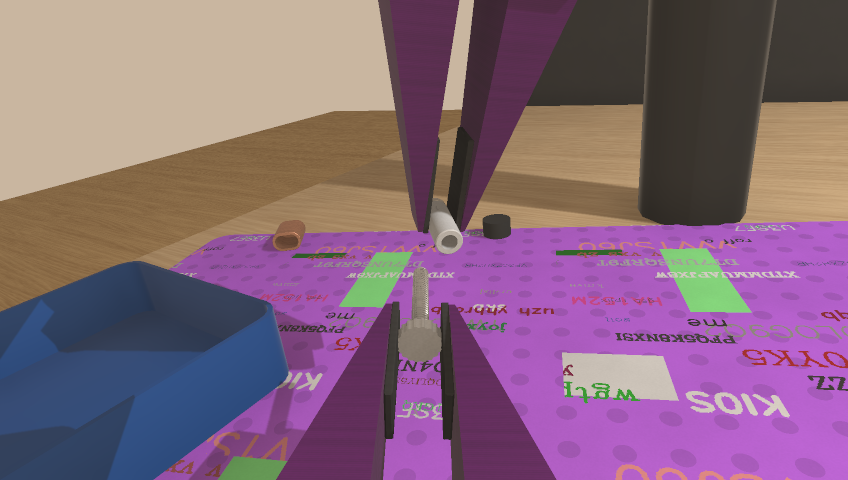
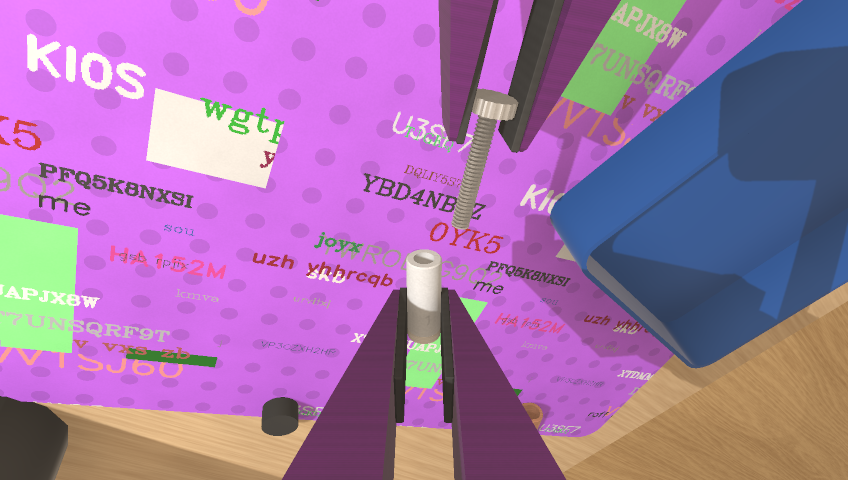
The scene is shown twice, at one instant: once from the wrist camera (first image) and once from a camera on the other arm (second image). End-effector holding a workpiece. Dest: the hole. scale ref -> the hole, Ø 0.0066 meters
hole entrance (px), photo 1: (449, 242)
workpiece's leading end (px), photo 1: (420, 273)
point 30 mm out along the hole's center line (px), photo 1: (469, 284)
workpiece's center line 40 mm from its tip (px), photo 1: (419, 340)
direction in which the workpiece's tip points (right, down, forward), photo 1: [0.00, -0.48, 0.88]
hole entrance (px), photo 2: (424, 258)
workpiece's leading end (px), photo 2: (459, 225)
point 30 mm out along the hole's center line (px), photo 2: (424, 168)
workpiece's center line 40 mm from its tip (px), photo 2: (491, 103)
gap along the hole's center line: 5.9 mm
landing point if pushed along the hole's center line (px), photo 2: (459, 240)
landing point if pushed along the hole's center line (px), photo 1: (418, 265)
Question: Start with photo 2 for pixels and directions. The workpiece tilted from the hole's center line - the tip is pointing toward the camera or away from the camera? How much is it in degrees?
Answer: toward, 1 degree
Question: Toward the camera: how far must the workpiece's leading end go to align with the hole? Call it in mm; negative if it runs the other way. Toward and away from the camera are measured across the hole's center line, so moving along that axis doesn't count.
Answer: 10.8
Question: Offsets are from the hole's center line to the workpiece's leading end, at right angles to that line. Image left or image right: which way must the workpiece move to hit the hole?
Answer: Image left
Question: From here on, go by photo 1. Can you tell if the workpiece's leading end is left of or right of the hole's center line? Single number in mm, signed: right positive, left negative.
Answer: -14.8
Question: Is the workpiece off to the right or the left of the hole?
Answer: It's off to the left.
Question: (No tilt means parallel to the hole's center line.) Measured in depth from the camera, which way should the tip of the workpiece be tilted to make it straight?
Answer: Toward the camera
